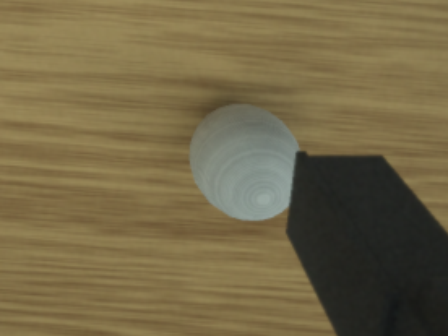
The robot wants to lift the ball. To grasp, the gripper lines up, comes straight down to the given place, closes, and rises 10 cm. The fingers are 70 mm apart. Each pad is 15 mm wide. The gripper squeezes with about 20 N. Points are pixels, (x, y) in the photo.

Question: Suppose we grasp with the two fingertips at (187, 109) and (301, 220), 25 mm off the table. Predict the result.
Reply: It's held firmly, and lifts cleanly.
